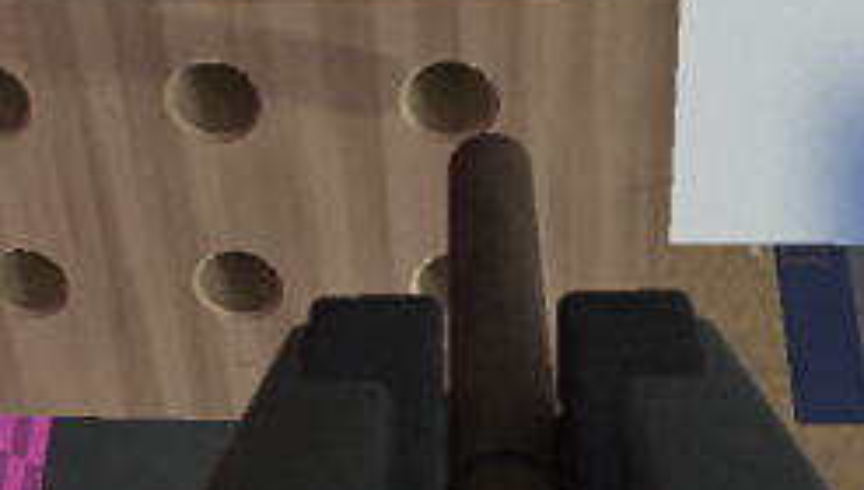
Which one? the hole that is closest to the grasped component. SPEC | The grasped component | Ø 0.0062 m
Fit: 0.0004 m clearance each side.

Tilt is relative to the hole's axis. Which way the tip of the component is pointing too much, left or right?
It points too much to the left.
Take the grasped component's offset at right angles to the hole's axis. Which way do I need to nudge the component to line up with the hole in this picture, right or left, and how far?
Left, 3 mm
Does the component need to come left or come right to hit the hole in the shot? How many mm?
Left, 3 mm
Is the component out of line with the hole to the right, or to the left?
right
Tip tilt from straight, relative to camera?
2° away from the camera.
